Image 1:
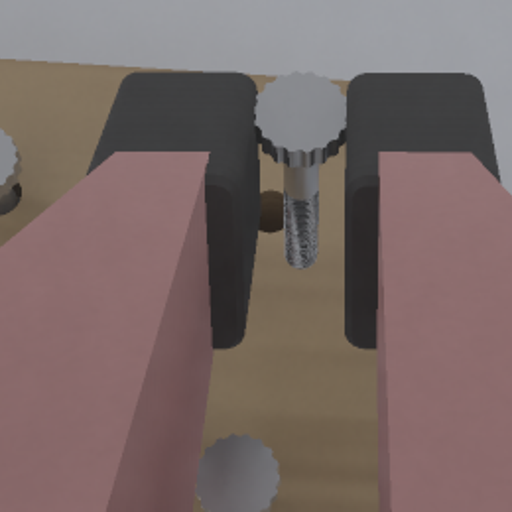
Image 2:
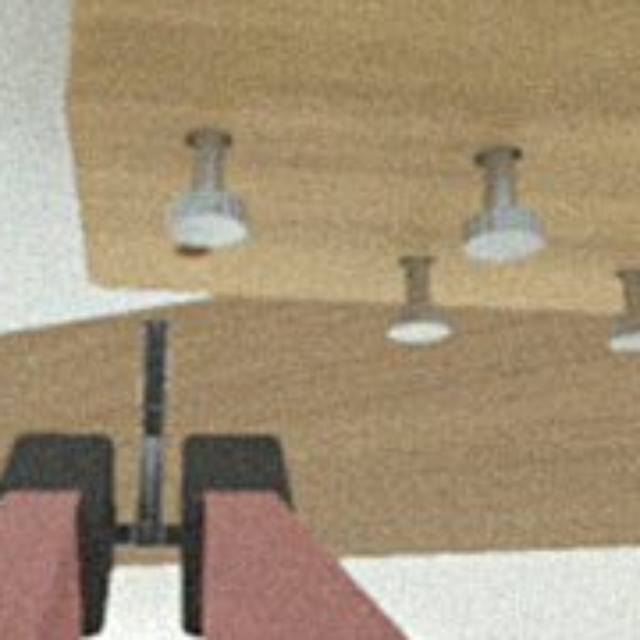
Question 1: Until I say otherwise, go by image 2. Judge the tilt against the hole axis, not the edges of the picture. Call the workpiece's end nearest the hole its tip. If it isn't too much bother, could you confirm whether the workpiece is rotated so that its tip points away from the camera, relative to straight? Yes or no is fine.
No

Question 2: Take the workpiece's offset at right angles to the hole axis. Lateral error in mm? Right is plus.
-4 mm

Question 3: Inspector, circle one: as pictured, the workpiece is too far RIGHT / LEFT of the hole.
Left

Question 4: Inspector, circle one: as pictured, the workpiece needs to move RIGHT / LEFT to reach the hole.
Right

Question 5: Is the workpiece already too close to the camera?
Yes

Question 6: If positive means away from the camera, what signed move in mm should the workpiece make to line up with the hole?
+8 mm

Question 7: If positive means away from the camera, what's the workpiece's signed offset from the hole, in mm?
-8 mm
